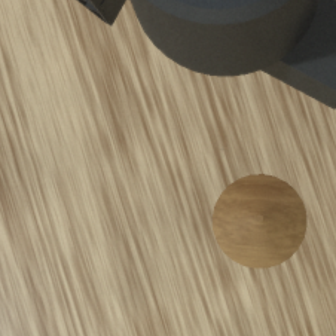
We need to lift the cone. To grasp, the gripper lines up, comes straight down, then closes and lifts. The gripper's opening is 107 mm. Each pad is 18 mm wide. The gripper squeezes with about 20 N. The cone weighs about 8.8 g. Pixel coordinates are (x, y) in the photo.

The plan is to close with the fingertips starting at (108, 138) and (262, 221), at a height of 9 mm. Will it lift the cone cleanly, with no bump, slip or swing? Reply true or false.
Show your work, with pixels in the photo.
Way in: a finger hits the cone at (263, 220).
Answer: false
